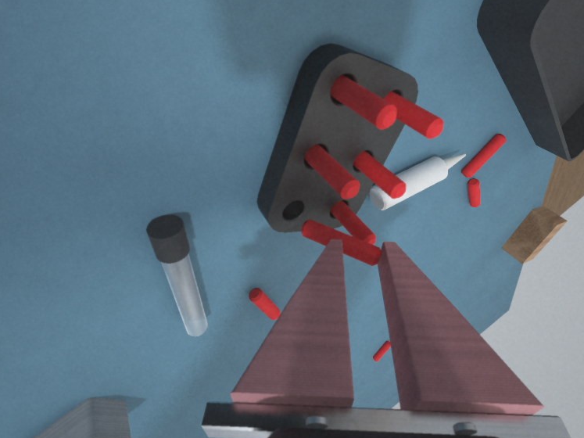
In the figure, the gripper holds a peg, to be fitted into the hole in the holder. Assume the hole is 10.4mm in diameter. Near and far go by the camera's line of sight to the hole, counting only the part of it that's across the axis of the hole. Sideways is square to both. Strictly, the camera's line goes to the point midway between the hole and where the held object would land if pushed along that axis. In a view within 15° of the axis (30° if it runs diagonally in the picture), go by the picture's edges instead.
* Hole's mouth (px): (294, 211)
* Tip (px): (303, 226)
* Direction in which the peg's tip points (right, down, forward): [-0.89, -0.35, 0.30]
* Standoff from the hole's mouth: 7 mm
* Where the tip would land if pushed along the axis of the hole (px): (296, 216)
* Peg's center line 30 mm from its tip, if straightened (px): (344, 279)
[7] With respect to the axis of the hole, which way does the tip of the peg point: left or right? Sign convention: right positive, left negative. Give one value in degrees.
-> -28
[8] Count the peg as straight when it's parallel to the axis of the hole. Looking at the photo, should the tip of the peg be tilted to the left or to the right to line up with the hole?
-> To the right.
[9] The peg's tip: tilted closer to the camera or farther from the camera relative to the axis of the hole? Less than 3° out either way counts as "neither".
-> Closer
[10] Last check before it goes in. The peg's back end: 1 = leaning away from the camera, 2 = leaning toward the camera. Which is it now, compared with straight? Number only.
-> 1
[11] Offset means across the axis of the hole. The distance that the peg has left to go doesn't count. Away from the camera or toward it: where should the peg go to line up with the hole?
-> Toward it
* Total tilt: 33°
